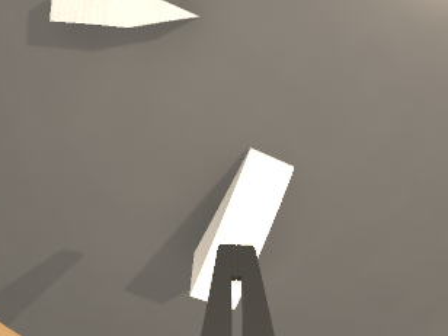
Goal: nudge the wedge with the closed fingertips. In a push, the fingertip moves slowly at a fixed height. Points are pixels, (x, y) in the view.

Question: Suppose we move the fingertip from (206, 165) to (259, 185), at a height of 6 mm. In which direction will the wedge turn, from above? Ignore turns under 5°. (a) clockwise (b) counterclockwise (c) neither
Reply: a
